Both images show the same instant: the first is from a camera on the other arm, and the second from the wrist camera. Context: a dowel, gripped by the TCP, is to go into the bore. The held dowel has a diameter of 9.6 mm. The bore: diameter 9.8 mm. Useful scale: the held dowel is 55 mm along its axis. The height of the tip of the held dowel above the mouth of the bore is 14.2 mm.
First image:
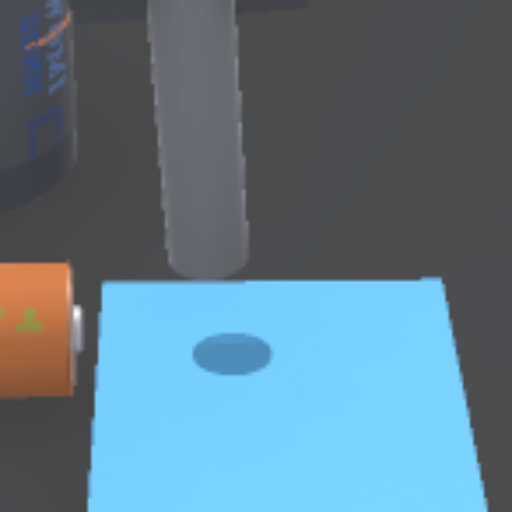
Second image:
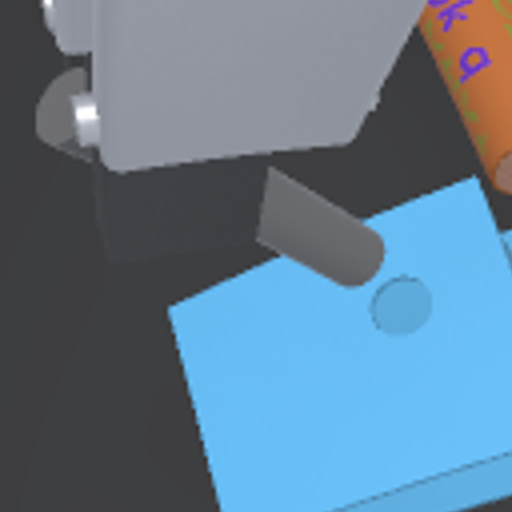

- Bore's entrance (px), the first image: [232, 353]
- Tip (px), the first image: [208, 255]
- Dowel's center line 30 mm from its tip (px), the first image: [193, 43]
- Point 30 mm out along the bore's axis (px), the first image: [232, 135]
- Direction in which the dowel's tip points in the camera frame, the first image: [0.05, 0.76, 0.65]
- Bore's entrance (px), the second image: [401, 306]
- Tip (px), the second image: [355, 256]
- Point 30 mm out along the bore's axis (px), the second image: [312, 231]
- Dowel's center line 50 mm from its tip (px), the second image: [97, 120]
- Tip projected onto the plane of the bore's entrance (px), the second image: [394, 290]
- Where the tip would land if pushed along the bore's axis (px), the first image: [208, 355]
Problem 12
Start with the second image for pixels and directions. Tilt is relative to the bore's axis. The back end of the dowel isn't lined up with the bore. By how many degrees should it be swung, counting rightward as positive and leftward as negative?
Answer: +9°
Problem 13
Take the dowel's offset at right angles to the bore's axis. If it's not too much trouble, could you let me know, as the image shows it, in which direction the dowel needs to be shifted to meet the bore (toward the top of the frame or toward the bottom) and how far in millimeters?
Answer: Toward the bottom of the frame, 2.7 mm
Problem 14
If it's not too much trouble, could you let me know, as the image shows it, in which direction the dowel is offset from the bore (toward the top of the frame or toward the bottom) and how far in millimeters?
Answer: Toward the top of the frame, 2.7 mm
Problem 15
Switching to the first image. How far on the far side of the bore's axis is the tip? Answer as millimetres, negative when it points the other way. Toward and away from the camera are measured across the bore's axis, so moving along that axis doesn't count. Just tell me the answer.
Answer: -0.3
